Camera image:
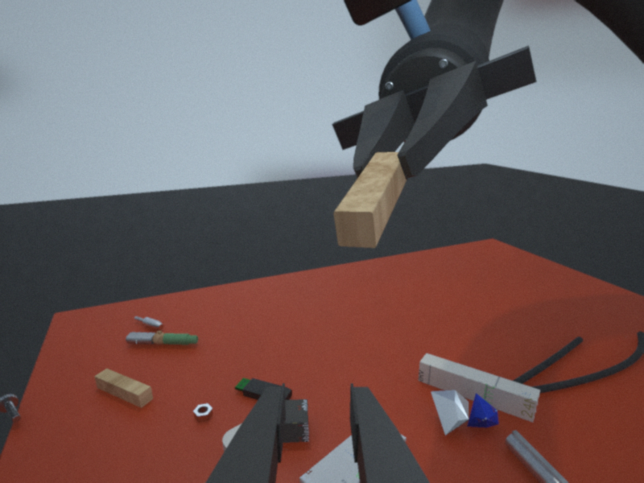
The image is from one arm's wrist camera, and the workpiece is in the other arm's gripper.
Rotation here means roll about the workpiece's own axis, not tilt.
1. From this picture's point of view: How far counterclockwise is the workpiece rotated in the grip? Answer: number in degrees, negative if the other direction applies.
-16

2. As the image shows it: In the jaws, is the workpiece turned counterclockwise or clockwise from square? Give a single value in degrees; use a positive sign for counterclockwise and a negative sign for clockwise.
-16

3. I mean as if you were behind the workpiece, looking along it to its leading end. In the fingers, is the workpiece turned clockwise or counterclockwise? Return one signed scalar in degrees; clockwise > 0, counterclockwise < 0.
-16

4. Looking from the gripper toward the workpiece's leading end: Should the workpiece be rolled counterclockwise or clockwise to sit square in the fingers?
Clockwise
